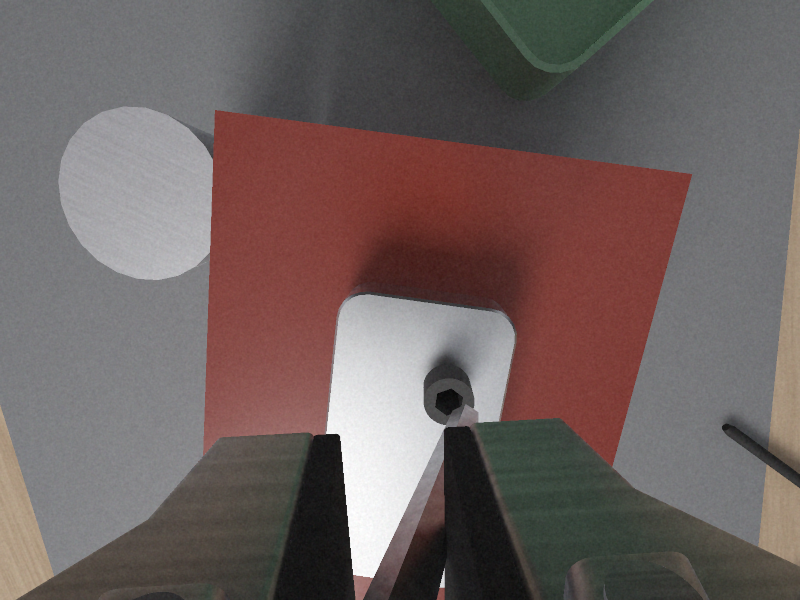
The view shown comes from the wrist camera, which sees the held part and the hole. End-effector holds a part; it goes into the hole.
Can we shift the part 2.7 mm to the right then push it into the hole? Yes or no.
No. That move goes the wrong way. Tilt the part's back end 9.7° to the right and 12.5° further from the camera, pivoting on its tip. Roll it 9.6° clockwise, as seen from its back end. Move the part 2.7 mm to the left. Then guide it straight in.
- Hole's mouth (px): (449, 402)
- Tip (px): (465, 418)
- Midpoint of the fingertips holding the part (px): (396, 522)
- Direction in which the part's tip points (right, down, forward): [0.25, -0.04, 0.97]
